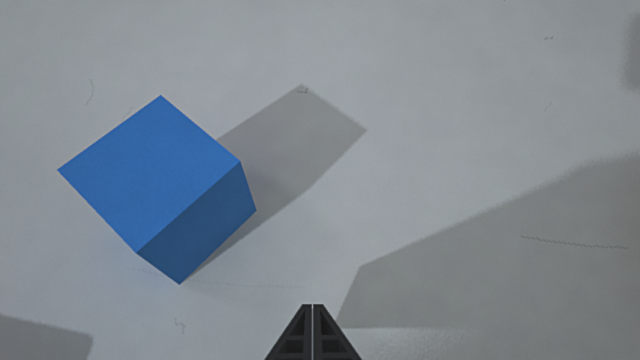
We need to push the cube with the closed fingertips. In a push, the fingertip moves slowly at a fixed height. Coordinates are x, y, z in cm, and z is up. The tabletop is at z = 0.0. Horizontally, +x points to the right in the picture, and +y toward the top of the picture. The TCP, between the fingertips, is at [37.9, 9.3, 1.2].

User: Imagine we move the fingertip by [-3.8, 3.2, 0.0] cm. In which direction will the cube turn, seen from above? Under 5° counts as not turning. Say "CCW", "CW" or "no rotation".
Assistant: no rotation
